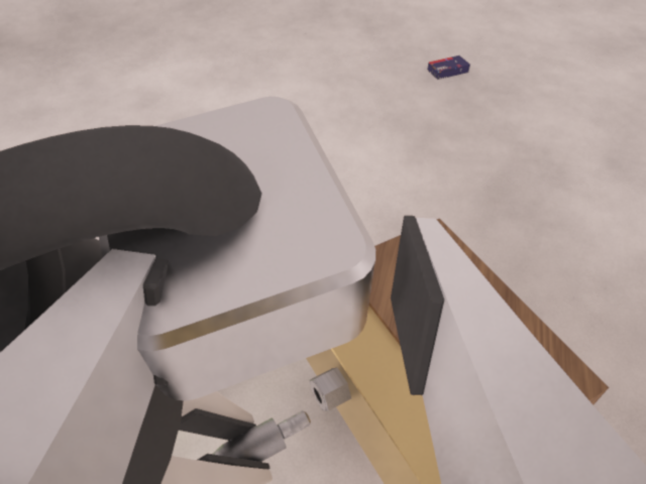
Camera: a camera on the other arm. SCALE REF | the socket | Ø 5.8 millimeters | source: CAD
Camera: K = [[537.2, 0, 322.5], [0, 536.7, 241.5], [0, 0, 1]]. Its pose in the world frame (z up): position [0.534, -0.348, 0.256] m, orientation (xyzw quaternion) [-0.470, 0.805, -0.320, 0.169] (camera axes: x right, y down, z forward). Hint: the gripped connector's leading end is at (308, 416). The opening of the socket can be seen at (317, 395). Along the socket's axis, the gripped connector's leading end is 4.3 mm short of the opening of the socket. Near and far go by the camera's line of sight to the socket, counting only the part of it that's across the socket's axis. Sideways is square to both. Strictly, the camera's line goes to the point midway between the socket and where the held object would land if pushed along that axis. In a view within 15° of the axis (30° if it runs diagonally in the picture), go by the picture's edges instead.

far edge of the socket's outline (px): (316, 396)
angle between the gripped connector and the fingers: 62.5°
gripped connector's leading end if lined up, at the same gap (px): (306, 401)
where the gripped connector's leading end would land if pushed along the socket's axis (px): (318, 411)
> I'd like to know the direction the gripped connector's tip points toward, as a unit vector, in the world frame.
[-0.01, -1.00, 0.05]
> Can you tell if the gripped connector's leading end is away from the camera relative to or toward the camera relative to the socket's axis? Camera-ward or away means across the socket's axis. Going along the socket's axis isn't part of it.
away
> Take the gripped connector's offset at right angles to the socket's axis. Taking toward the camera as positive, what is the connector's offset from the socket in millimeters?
-8.4 mm
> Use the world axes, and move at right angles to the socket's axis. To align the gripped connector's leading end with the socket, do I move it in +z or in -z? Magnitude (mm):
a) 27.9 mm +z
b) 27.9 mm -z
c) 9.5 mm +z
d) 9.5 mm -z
c
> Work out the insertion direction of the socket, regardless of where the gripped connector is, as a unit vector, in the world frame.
[0.00, -1.00, 0.00]
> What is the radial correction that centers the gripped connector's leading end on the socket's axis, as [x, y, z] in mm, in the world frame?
[1.1, 0.0, 9.5]
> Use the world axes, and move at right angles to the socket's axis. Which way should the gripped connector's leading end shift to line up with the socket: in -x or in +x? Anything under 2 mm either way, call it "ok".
ok
